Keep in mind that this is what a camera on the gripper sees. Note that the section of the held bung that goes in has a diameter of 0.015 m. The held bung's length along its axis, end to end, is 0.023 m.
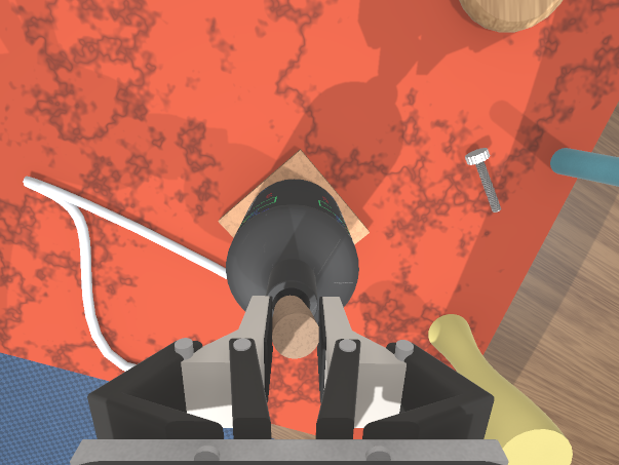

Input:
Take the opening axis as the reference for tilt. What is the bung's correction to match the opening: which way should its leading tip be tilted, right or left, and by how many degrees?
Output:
Right, 6 degrees
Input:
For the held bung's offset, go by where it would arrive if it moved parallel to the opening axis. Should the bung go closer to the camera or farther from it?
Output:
Farther
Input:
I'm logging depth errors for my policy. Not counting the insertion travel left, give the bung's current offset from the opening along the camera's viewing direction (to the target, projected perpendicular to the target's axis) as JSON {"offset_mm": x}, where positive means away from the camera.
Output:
{"offset_mm": -1.5}
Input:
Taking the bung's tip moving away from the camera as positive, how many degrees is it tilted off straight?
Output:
7°
